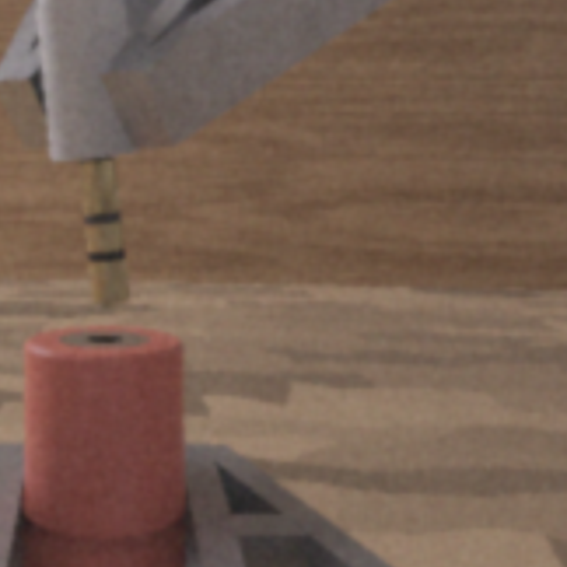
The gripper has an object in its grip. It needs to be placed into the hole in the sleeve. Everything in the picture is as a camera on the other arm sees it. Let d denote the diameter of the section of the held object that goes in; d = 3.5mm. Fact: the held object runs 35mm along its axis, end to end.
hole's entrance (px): (104, 339)
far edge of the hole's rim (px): (104, 335)
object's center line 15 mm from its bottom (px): (95, 145)
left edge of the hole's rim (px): (84, 339)
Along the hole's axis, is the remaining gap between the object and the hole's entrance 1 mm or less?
no
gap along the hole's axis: 3.4 mm
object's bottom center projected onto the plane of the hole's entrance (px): (112, 342)
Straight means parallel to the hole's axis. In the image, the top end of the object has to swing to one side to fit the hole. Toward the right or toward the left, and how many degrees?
Toward the right, 6°
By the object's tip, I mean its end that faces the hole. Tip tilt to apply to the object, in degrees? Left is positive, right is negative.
+6°
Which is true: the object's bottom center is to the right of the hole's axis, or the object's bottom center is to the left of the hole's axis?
right
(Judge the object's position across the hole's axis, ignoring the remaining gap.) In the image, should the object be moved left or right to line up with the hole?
Left
